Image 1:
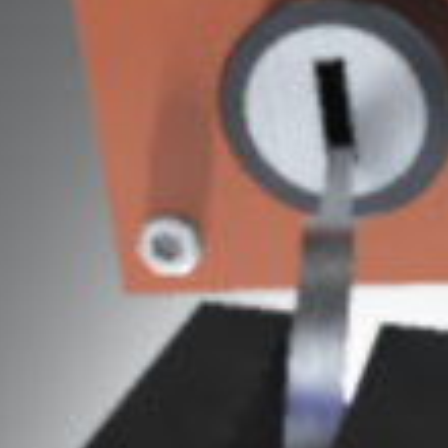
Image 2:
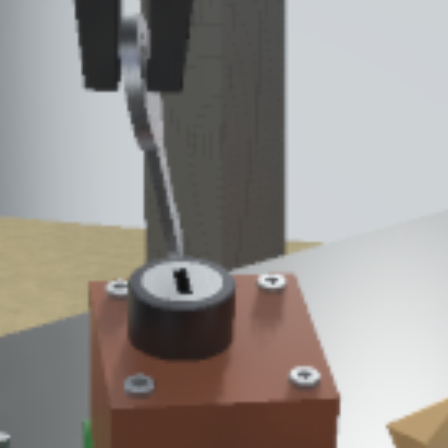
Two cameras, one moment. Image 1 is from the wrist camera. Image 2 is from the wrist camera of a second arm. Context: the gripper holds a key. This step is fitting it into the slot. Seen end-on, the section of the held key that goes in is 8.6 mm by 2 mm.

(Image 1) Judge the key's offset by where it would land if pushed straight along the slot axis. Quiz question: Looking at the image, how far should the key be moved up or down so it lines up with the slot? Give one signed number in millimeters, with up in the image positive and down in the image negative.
+5.4 mm

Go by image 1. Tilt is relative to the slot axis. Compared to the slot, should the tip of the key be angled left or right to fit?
Right.

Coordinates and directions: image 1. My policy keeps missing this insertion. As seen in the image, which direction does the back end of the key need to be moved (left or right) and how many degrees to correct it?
Left, 11.8 degrees

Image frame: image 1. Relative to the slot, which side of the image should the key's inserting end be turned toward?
Right

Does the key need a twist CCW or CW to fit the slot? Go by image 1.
It needs a 9.6° twist CCW.

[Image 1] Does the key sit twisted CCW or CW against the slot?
It sits twisted 9.6° CW.
